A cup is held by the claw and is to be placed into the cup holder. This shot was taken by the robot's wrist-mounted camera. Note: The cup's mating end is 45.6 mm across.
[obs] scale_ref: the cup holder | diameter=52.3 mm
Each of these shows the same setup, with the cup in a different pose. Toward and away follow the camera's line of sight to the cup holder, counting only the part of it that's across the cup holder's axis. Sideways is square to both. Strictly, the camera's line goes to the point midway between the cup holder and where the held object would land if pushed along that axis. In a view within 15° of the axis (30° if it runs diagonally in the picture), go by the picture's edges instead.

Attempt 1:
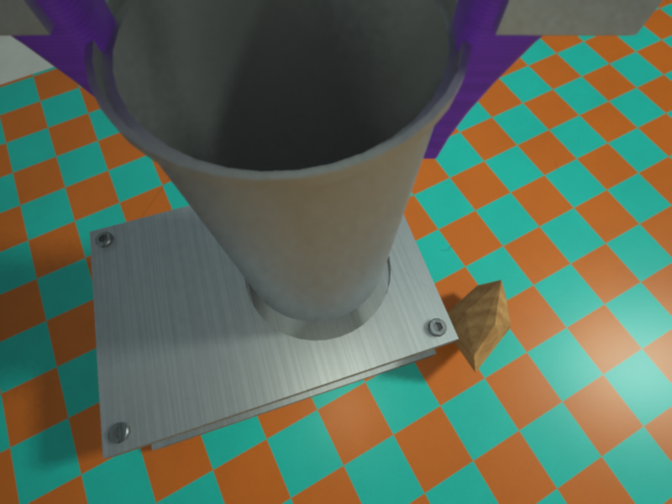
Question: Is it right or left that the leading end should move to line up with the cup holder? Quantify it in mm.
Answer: 0 mm
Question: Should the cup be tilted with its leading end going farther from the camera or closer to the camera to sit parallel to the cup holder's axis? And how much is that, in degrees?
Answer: 0°
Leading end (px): (315, 252)
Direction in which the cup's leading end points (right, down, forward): [0.00, 0.41, 0.91]
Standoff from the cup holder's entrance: 13 mm

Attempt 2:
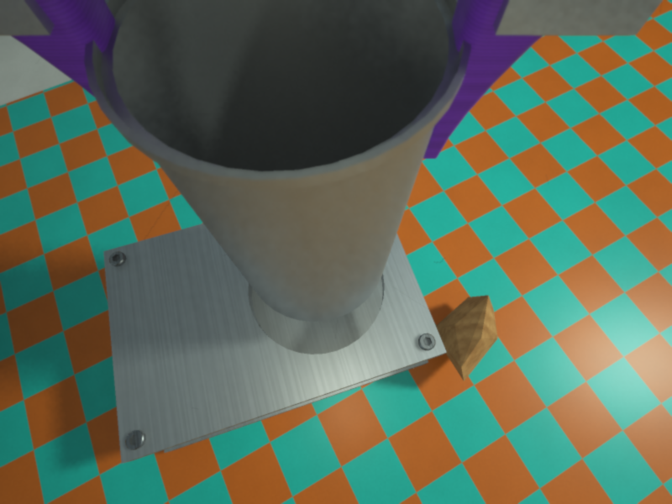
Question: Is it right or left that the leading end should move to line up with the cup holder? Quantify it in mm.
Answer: 2 mm left
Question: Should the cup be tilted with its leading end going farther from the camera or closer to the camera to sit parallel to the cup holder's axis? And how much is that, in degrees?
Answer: 1° farther
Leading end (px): (315, 252)
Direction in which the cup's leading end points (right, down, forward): [0.00, 0.41, 0.91]
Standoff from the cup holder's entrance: 25 mm

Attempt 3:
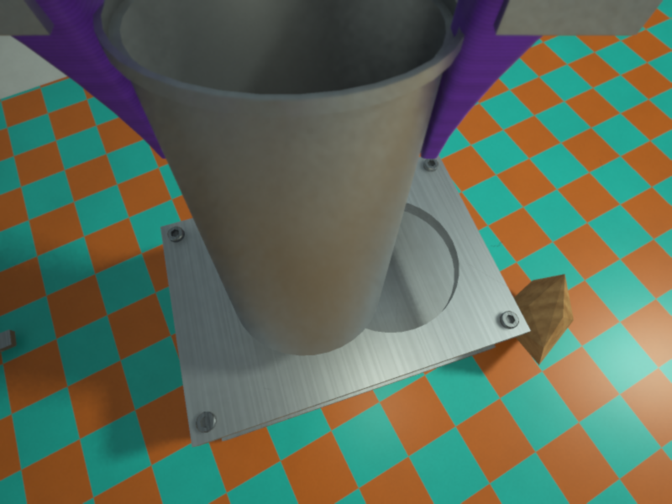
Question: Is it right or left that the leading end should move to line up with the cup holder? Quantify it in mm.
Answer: 26 mm right
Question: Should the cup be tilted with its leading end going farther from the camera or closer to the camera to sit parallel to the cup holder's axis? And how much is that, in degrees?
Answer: 13° farther
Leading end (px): (307, 284)
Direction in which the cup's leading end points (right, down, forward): [-0.03, 0.60, 0.80]
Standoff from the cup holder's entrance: 16 mm

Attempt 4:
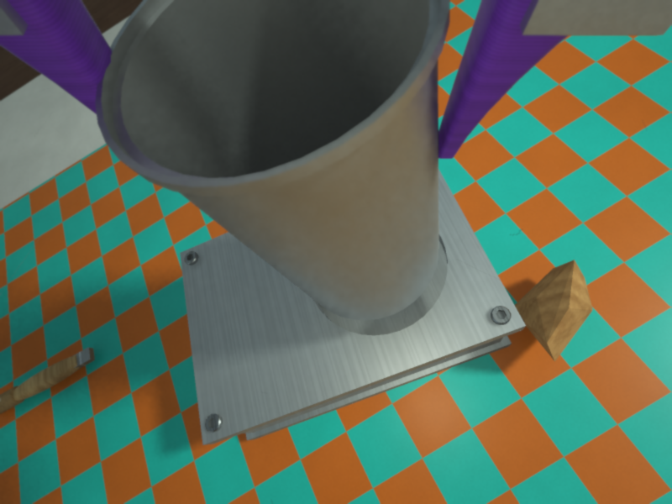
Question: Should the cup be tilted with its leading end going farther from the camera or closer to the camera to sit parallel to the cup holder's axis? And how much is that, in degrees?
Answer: 0°
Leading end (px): (366, 250)
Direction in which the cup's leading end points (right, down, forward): [0.25, 0.39, 0.89]
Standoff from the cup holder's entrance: 19 mm

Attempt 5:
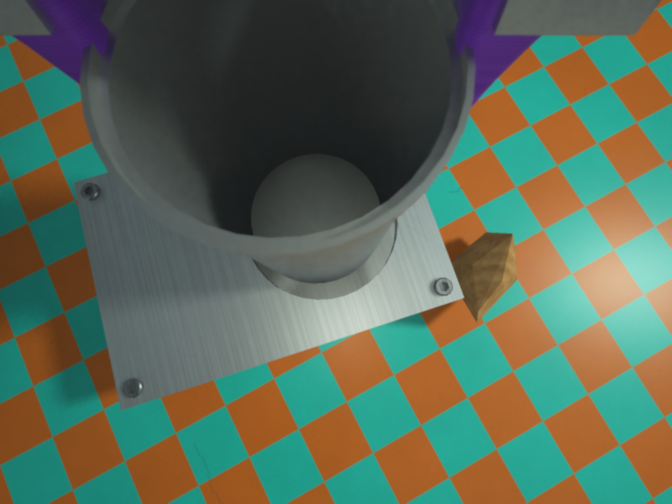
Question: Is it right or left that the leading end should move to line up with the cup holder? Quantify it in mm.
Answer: 1 mm right
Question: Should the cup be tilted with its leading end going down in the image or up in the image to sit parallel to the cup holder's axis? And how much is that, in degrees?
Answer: 0°
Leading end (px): (316, 215)
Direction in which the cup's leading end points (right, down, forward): [0.00, 0.17, 0.98]
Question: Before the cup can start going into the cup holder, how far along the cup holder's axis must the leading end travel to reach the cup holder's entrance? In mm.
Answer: Unclear from nearly end-on: roughly 0 to 4 mm. A side view would help.

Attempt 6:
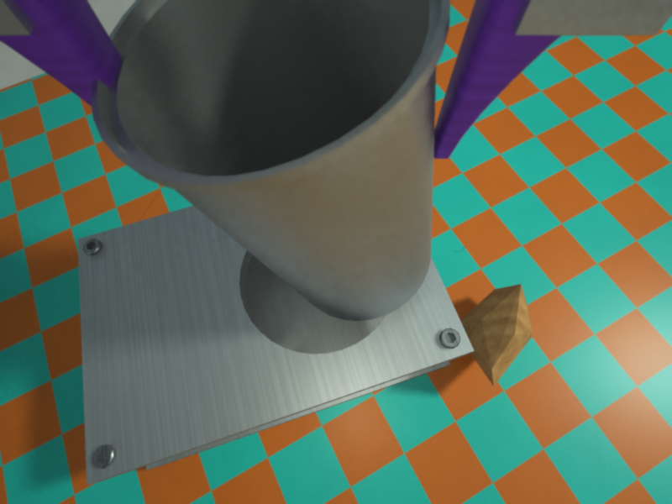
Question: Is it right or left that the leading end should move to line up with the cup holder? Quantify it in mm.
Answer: 14 mm left
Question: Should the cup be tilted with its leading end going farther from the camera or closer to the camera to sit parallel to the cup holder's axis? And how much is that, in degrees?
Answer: 1° farther
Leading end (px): (359, 251)
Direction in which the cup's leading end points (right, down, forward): [0.22, 0.40, 0.89]
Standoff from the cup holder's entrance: 4 mm

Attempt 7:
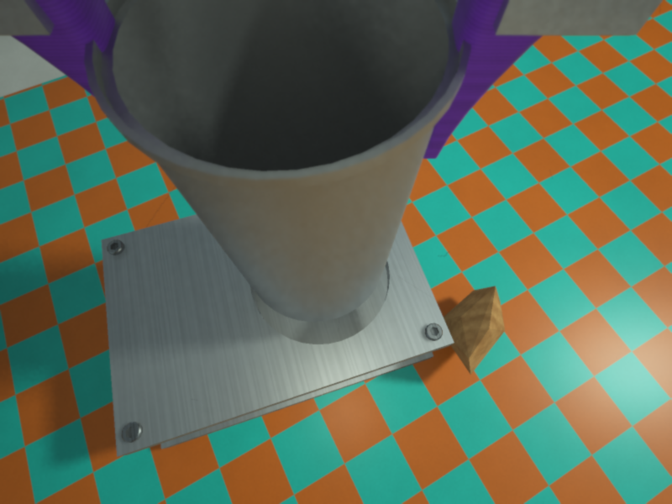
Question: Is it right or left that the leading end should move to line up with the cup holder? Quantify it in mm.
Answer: 0 mm
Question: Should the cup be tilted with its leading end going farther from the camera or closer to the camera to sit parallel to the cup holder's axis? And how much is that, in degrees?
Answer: 0°
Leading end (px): (315, 252)
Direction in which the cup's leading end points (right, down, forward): [0.00, 0.41, 0.91]
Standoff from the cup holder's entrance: 20 mm

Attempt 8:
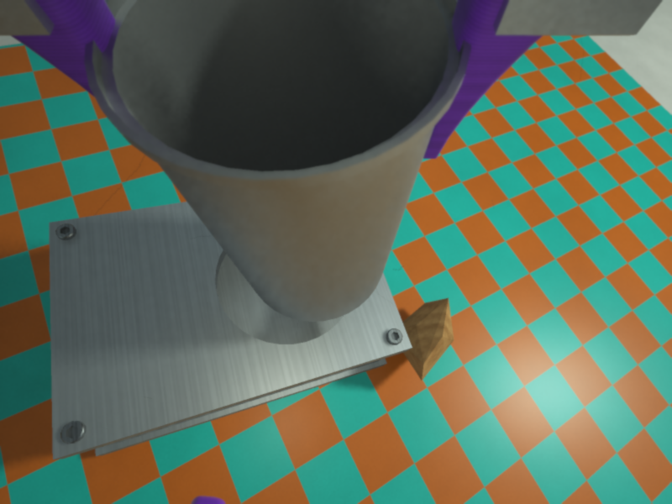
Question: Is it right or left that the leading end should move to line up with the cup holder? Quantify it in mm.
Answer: 8 mm left
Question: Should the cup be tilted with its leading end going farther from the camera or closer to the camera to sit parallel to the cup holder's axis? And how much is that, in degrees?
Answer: 5° closer
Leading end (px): (315, 252)
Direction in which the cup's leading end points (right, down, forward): [0.00, 0.41, 0.91]
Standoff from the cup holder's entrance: 23 mm
